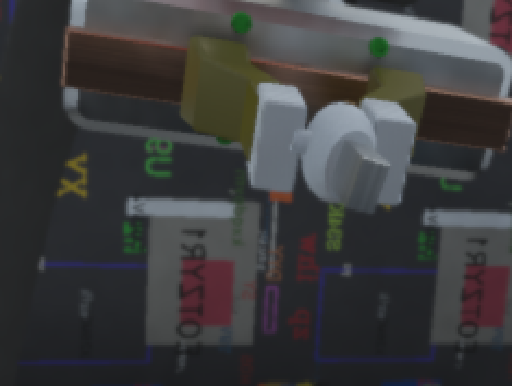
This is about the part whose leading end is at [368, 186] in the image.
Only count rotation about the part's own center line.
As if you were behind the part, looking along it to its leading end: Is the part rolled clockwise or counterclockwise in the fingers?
counterclockwise
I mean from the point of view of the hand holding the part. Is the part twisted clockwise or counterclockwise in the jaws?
counterclockwise
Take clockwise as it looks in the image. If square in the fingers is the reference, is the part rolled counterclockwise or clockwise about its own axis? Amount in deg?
clockwise, 9°
